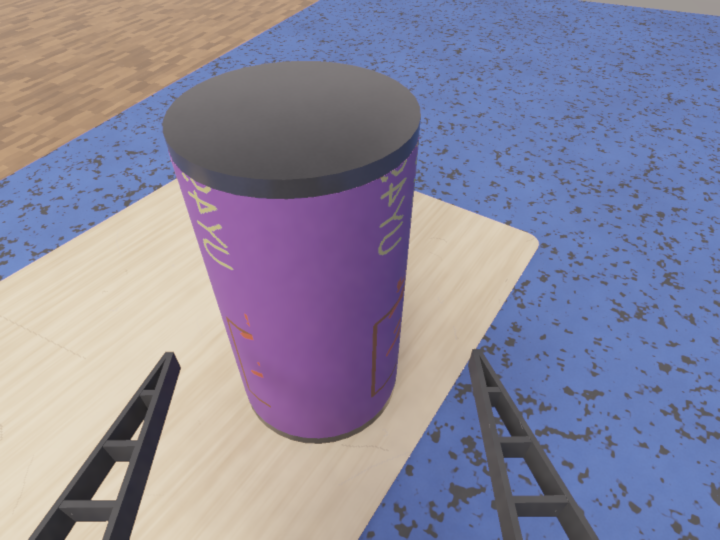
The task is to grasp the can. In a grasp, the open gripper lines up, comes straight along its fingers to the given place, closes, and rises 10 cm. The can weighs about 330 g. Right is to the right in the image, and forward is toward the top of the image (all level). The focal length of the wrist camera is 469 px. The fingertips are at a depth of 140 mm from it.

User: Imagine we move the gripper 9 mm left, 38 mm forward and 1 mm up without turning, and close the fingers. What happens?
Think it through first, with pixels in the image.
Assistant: Open fingertips: [181, 267] and [427, 265]
Their height above the table: 62 mm
Way in: clear.
The fingers overlap it by 36 mm from their tips.
Width at the pads: 65 mm
Once gripped, the pads press on it head-on.
Weight: about 330 g
Center of mass: [311, 274]
The pads can hold that.
Answer: It's held firmly, and lifts cleanly.

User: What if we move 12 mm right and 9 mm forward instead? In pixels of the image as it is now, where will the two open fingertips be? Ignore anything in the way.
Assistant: [223, 334] and [501, 332]

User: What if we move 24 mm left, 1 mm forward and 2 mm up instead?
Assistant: [95, 353] and [390, 350]

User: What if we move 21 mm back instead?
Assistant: [155, 426] and [483, 423]
